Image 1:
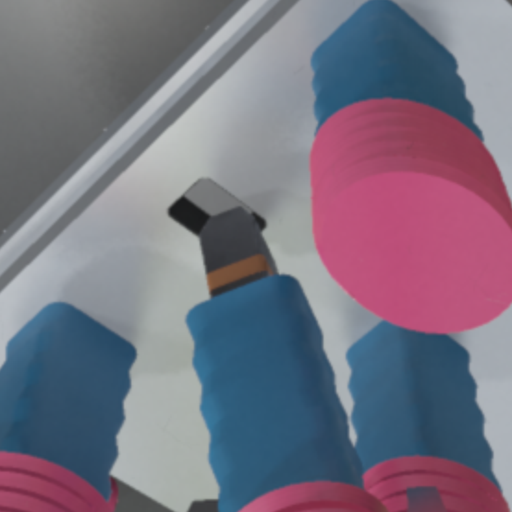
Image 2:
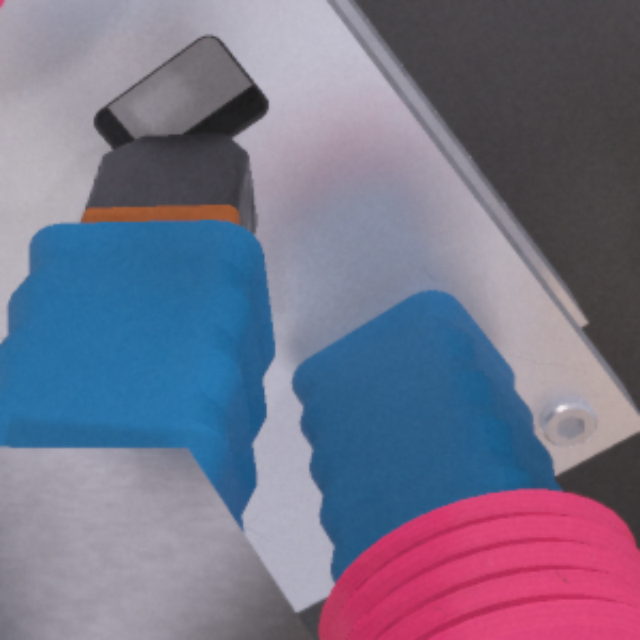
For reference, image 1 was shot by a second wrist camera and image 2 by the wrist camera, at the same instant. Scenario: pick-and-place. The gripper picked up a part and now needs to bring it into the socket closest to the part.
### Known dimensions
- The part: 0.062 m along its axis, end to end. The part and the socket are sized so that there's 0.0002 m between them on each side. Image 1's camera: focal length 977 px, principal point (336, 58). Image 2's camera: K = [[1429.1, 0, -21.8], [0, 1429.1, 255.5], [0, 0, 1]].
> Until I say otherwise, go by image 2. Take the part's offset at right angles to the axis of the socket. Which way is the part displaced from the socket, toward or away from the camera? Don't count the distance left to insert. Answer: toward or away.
away
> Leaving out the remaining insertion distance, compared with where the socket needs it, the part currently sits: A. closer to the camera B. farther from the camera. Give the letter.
B
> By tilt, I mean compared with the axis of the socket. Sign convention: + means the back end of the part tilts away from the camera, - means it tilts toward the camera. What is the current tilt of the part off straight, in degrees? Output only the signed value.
+9
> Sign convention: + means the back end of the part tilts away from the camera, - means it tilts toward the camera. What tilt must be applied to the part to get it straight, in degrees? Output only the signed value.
-9
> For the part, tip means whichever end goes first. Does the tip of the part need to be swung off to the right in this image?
No.
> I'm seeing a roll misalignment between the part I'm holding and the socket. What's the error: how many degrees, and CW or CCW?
29° CW
